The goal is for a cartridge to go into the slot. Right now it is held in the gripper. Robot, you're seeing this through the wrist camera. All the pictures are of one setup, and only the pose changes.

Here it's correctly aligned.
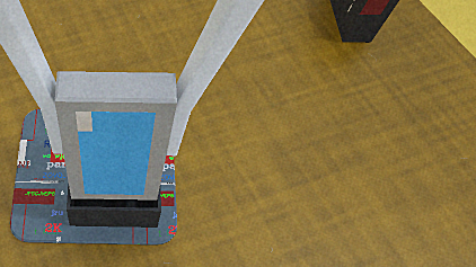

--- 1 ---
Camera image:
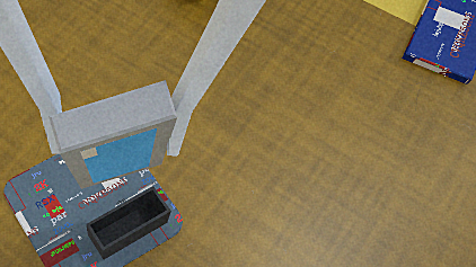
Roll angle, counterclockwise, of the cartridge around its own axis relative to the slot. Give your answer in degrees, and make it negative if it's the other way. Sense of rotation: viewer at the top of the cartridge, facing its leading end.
-15

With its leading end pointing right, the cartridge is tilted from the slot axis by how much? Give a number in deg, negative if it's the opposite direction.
+1

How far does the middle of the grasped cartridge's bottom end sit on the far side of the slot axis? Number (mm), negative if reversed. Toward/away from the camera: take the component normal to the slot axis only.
+9

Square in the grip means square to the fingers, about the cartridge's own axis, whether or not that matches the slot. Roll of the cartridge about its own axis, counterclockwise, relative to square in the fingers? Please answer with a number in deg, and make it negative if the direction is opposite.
+18

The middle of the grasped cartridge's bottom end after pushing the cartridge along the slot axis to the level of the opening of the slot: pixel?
[116, 200]

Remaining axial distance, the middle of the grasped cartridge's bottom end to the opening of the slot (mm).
37 mm

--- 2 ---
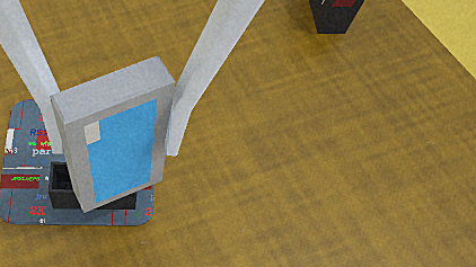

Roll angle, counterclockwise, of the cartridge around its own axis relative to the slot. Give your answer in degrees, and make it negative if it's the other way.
+25

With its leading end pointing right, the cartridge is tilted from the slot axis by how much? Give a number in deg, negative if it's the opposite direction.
+2

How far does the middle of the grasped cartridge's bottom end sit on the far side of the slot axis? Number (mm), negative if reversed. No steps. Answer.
-13

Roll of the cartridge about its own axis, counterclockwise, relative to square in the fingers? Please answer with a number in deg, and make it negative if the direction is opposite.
+25

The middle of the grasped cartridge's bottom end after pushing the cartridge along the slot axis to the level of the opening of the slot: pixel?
[117, 200]

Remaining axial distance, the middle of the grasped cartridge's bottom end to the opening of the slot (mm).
12 mm

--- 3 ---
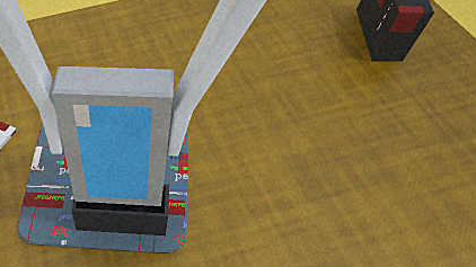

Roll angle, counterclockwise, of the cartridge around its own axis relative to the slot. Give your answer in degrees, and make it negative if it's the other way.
0

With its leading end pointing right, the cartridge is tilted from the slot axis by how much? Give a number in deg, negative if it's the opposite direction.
0

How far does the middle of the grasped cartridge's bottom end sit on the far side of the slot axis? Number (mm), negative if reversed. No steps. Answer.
0

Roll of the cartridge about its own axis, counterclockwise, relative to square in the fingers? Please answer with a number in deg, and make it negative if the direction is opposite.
-5

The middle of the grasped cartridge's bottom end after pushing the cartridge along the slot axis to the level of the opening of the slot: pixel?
[119, 196]

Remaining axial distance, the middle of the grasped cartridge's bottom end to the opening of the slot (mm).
3 mm

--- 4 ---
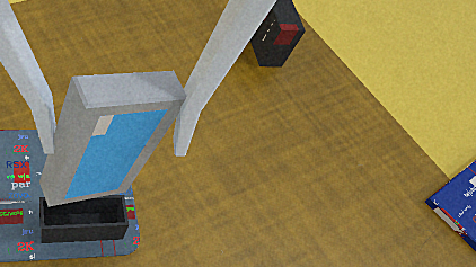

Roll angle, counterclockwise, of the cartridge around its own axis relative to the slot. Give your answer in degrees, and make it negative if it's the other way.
+15

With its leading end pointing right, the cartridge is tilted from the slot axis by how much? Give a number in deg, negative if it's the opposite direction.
-9

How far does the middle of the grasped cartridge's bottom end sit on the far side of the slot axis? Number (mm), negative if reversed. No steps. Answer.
-1

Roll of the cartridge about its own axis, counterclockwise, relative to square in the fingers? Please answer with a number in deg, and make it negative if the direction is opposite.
+23

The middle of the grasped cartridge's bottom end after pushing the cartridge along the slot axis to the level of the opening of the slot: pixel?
[79, 211]

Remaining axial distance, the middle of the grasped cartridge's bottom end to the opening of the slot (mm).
21 mm

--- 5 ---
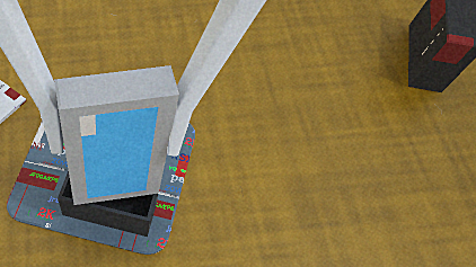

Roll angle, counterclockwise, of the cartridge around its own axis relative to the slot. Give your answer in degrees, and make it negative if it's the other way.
+25

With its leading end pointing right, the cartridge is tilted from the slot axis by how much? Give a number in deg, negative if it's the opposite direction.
-1

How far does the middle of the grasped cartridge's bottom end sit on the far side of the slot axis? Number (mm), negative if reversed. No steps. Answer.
+1

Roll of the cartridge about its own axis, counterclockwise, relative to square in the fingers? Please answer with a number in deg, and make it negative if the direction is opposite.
+10

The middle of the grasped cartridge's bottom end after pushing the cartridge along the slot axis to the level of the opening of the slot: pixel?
[114, 190]

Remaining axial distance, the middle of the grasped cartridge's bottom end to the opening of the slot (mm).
2 mm

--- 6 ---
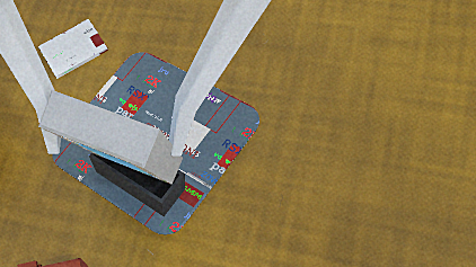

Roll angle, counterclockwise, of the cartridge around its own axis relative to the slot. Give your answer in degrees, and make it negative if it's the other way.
+11

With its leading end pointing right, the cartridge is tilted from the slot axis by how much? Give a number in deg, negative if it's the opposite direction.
+10

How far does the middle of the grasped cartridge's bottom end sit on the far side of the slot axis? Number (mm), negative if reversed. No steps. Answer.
+1

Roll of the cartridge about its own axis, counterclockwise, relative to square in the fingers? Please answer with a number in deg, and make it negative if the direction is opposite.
-22

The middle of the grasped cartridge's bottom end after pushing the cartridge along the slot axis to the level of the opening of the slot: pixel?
[140, 161]

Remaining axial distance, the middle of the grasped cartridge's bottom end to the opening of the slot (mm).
4 mm

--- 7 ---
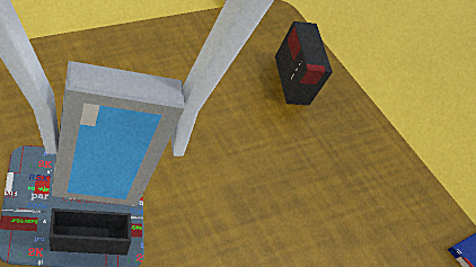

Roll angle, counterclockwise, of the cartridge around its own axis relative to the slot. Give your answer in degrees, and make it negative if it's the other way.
0

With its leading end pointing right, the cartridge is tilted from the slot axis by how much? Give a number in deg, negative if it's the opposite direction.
-6

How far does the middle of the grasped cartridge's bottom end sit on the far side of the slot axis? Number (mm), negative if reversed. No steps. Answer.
-3

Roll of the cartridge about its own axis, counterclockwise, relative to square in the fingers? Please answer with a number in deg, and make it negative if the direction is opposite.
0

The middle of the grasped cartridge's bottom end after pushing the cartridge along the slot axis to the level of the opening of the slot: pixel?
[90, 230]

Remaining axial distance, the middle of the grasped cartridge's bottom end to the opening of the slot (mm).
36 mm
